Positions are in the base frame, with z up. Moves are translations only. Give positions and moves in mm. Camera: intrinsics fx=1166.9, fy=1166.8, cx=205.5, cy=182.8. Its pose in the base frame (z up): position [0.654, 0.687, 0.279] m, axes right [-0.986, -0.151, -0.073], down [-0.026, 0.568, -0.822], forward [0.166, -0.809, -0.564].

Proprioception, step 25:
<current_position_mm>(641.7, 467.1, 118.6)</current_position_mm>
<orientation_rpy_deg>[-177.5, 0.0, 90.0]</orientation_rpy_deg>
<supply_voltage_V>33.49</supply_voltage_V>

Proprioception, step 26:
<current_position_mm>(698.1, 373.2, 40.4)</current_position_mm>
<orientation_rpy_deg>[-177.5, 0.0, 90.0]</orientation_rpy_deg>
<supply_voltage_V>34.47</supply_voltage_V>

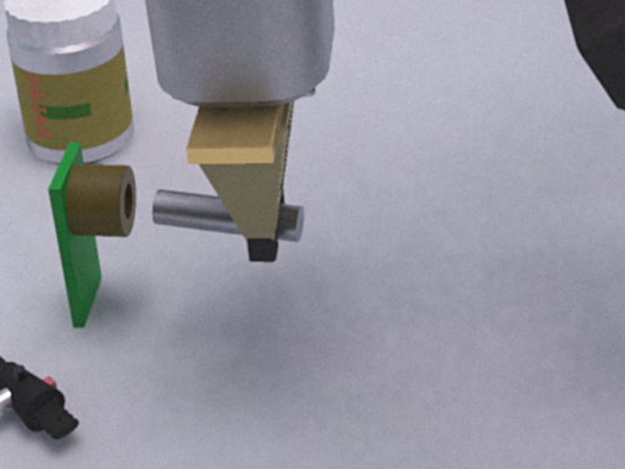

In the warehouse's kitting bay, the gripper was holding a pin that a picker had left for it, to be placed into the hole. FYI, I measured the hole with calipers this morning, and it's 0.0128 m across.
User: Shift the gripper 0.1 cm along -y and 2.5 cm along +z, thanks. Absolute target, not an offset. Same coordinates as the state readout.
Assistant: (698.1, 372.2, 65.4)
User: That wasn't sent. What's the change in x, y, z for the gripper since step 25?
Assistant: (56.4, -93.9, -78.2)
